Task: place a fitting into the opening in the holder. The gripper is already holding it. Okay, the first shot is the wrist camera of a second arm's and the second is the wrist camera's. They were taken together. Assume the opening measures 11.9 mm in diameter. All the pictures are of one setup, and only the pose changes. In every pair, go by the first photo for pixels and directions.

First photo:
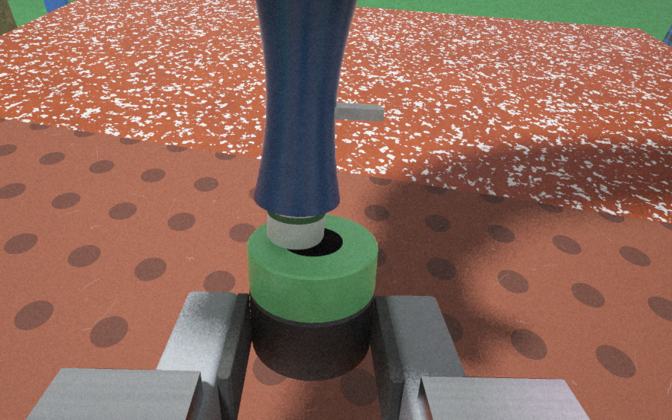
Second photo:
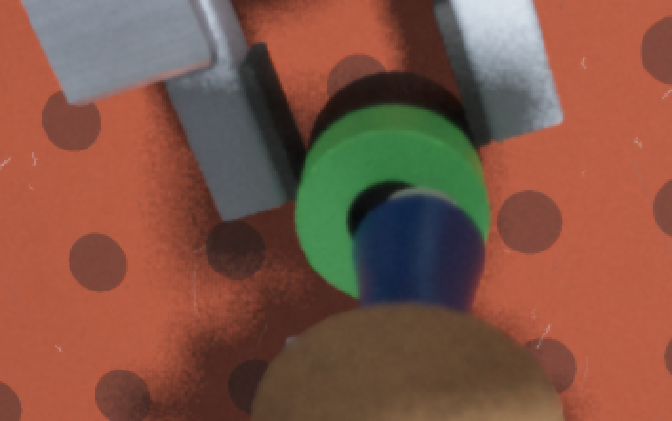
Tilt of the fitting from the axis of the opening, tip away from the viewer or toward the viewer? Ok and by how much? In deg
1° away
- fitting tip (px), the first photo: [295, 235]
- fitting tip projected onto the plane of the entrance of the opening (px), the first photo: [295, 237]
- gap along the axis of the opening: 0.4 mm

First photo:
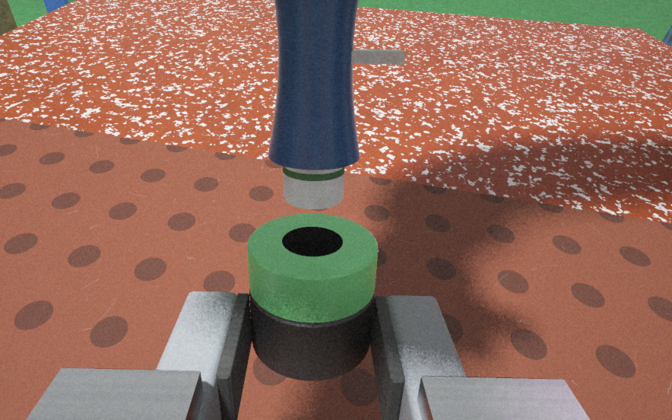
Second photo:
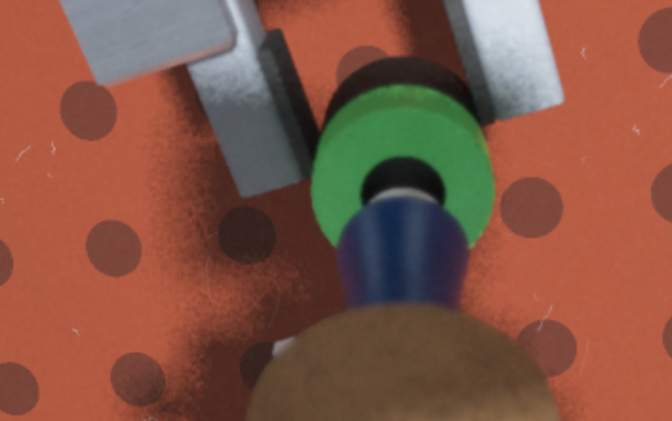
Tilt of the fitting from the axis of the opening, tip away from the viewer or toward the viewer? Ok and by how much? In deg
0°
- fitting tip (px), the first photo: [313, 197]
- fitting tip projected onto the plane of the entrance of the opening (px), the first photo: [312, 240]
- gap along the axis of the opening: 9.2 mm

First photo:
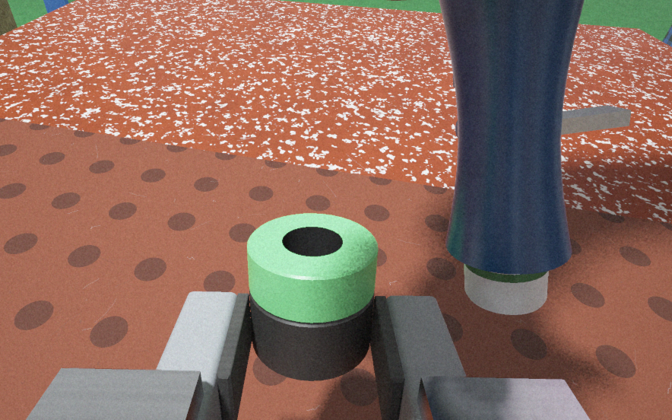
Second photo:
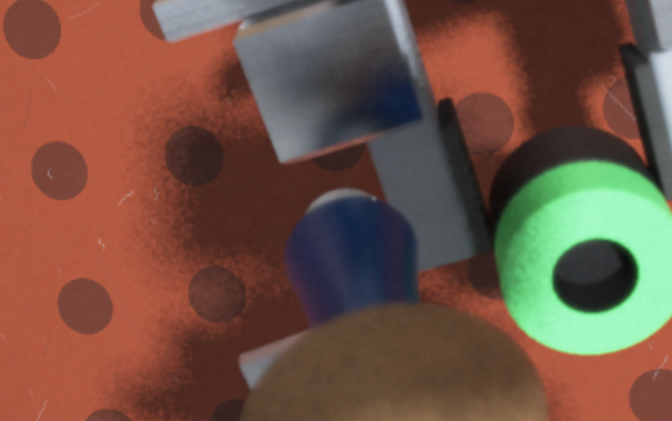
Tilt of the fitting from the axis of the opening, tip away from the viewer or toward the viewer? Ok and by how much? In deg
1° toward
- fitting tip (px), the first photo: [504, 293]
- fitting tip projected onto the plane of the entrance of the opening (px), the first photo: [501, 302]
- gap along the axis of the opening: 1.8 mm

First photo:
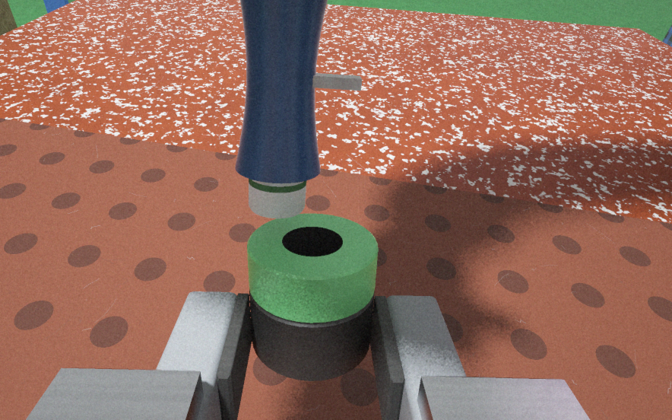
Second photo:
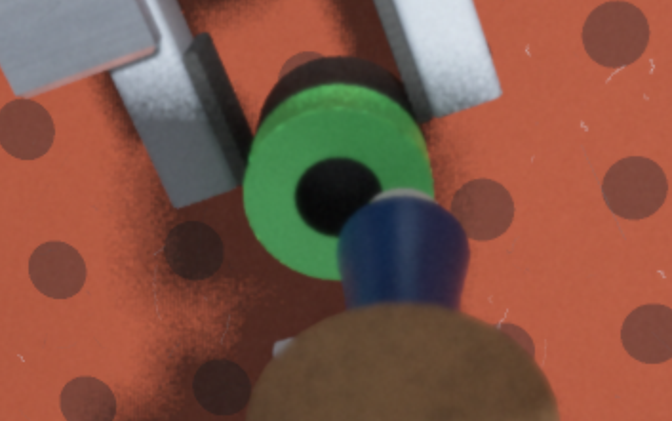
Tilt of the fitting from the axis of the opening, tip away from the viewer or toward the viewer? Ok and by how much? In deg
0°
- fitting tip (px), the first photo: [276, 206]
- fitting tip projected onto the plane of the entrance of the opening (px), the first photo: [277, 229]
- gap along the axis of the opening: 5.1 mm

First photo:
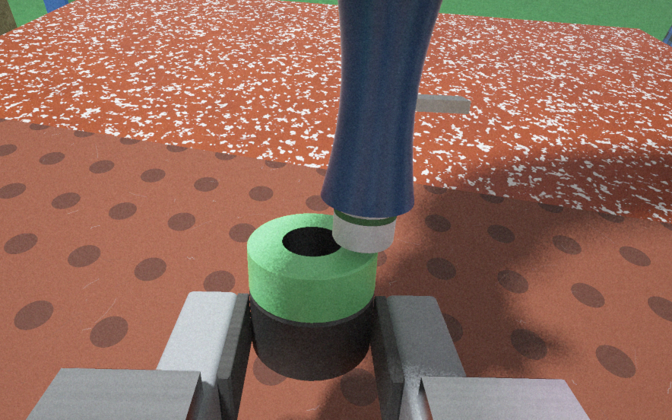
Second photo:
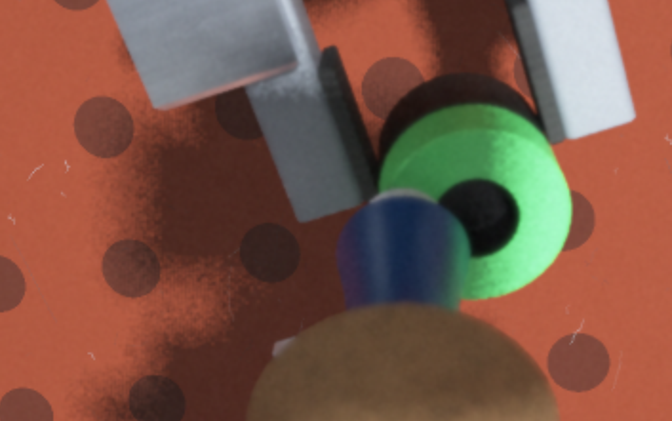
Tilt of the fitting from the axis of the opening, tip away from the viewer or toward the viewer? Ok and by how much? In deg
1° away
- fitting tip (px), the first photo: [362, 237]
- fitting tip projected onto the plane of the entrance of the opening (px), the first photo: [361, 251]
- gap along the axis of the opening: 2.8 mm

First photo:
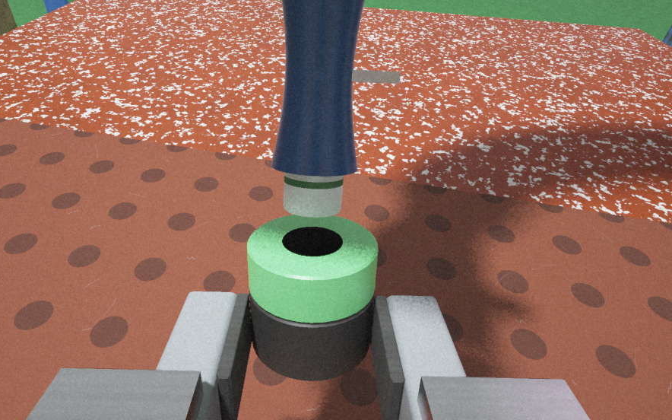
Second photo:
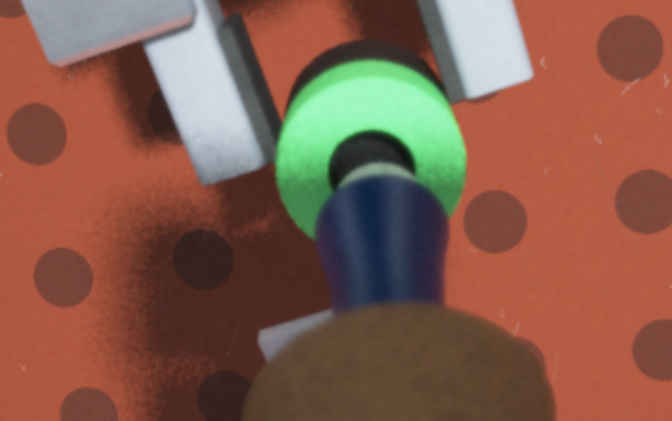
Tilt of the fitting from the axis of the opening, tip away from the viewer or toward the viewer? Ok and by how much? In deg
8° toward
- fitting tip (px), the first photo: [312, 208]
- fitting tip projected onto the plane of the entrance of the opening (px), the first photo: [311, 235]
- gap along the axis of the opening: 5.9 mm
